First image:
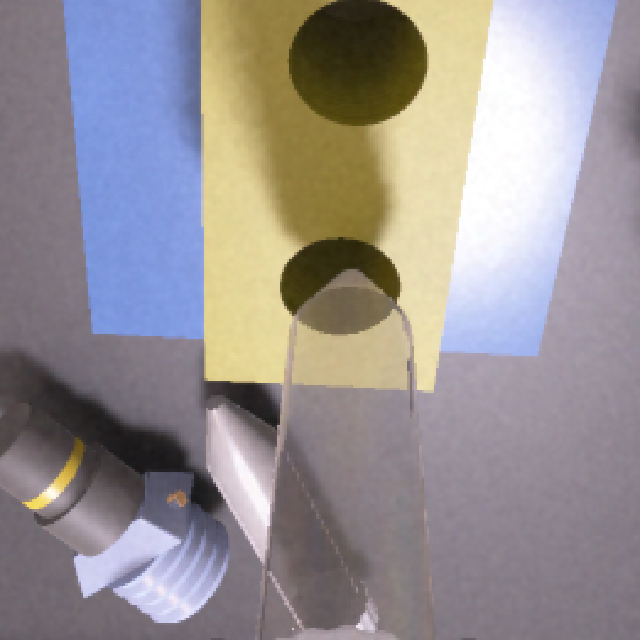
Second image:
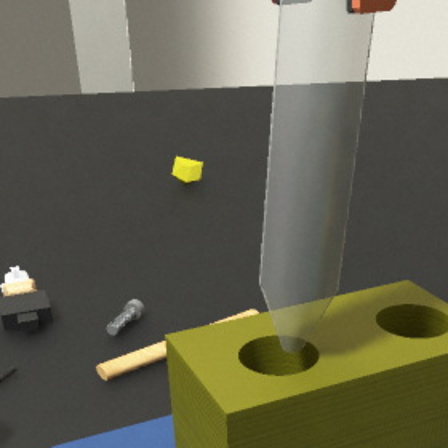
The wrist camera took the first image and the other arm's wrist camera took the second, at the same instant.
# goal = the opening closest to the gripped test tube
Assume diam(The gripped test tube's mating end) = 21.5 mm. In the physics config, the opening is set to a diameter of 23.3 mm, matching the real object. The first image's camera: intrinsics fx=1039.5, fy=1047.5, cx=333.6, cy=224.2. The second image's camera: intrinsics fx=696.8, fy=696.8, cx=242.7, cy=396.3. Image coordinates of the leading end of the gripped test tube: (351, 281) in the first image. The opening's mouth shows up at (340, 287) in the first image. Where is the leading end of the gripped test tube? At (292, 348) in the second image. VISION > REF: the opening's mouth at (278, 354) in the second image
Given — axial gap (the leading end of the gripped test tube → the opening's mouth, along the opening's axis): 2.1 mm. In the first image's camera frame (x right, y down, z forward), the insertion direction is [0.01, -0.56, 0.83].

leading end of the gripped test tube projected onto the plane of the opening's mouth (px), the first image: (351, 274)

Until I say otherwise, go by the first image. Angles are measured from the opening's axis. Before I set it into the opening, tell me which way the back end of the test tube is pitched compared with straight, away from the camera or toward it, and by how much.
Toward the camera by 6°

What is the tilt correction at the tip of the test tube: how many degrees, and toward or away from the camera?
6° toward the camera
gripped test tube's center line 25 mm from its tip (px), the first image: (350, 359)
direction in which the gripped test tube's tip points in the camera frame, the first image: [0.02, -0.47, 0.88]
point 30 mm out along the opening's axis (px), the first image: (339, 397)

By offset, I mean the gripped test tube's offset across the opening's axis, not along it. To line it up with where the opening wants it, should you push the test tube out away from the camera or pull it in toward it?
Push out

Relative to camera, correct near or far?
Far

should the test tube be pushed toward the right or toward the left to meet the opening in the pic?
toward the left
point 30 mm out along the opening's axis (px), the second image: (279, 255)
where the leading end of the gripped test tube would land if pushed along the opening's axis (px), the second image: (291, 355)

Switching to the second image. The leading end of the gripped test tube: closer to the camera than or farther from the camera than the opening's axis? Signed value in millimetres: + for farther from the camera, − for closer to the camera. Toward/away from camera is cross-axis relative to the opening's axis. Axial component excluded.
-0.3

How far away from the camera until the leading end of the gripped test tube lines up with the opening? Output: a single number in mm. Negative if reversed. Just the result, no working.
0.3
